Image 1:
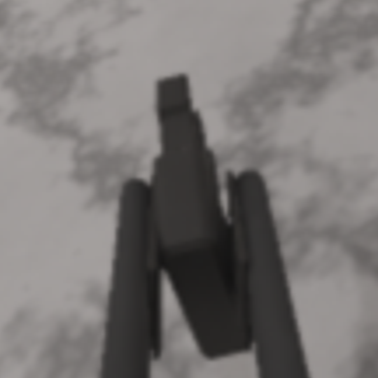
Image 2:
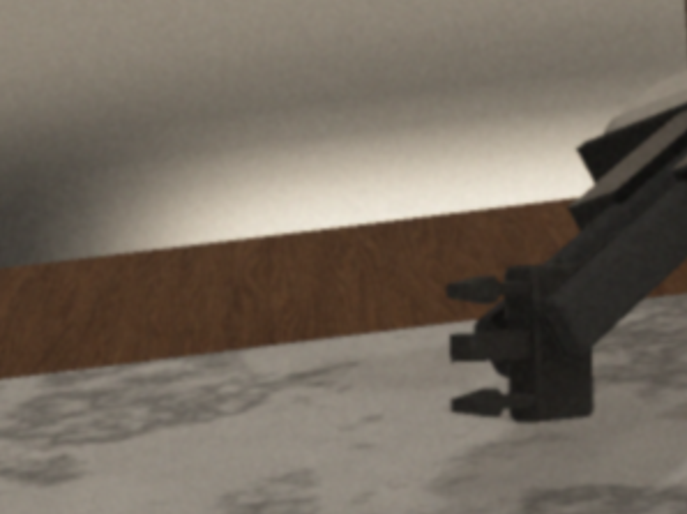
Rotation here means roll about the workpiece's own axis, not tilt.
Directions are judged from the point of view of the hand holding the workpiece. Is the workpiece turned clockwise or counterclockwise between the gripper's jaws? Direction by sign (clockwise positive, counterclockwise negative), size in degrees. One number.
-11
